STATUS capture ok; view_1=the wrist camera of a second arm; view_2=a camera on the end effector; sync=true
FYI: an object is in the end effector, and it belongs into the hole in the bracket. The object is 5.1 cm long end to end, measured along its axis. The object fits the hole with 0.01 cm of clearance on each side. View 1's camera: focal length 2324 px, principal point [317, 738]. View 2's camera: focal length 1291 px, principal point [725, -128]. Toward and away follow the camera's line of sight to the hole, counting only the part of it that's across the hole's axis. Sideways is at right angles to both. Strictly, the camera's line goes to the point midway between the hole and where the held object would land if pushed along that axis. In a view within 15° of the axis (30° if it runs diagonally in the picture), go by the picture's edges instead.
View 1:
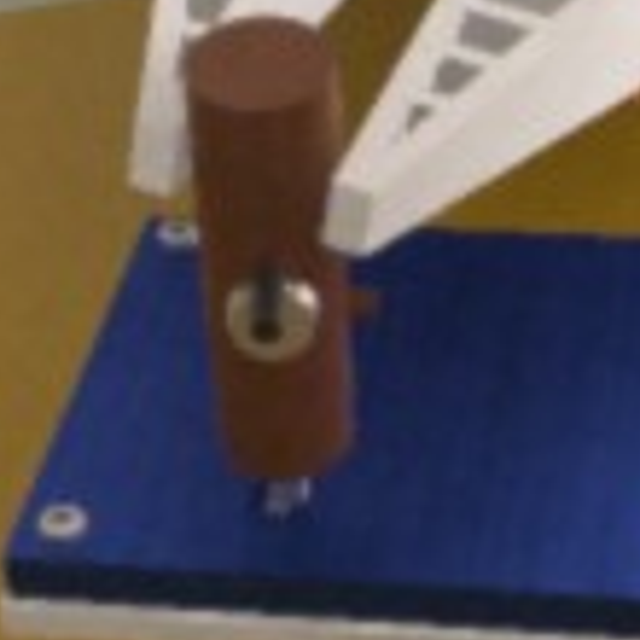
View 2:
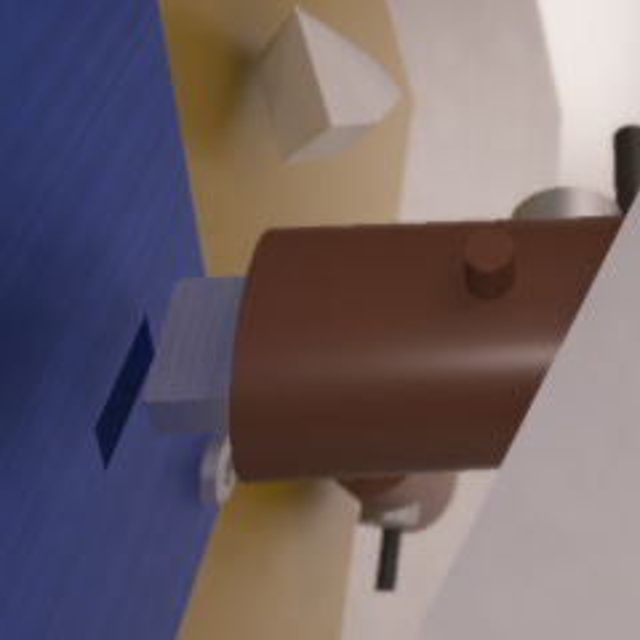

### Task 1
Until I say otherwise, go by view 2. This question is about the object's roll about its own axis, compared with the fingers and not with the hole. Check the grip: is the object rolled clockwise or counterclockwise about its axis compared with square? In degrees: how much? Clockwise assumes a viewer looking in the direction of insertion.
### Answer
17 degrees counterclockwise
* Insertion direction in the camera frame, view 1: [0.05, 0.74, 0.67]
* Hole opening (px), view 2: [126, 389]
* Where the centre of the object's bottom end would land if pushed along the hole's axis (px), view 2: [128, 354]

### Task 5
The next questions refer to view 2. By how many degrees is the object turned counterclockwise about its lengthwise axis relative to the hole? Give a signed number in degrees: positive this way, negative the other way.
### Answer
9

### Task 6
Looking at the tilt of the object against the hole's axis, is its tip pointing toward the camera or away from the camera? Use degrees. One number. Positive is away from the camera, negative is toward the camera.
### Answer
-2
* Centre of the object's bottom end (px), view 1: [288, 476]
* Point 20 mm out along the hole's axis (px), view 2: [419, 392]
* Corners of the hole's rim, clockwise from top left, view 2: [146, 313], [154, 355], [105, 472], [94, 428]
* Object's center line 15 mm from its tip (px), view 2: [386, 344]

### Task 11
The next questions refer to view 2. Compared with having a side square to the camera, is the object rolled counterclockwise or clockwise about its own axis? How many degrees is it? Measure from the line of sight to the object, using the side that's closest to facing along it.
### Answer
33 degrees clockwise
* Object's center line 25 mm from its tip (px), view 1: [275, 287]
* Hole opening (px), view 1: [274, 486]
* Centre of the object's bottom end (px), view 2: [165, 355]

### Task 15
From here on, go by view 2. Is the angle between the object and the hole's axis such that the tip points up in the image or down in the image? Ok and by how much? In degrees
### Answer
3 degrees down

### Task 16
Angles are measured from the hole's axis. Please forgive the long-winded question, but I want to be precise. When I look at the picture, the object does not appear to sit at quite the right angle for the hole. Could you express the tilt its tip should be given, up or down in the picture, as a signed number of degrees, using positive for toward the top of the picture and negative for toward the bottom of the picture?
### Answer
+3°
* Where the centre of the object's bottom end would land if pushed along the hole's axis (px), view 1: [290, 494]
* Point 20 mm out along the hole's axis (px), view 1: [262, 333]
